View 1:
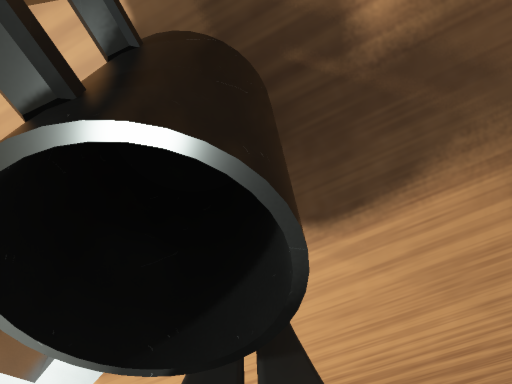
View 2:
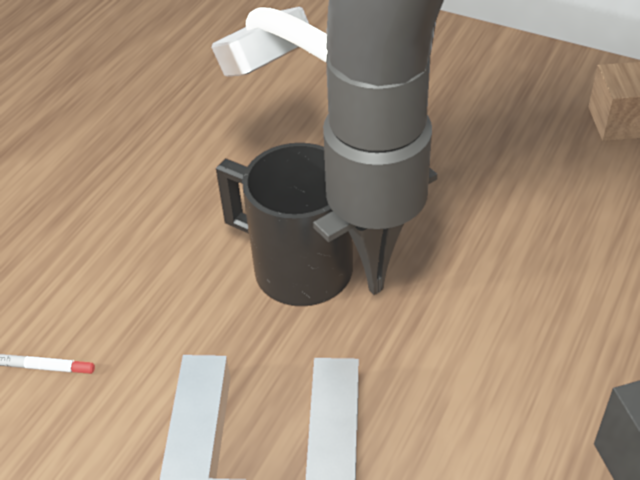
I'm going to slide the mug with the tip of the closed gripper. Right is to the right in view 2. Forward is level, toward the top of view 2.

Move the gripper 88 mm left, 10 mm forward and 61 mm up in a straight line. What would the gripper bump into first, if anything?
The mug
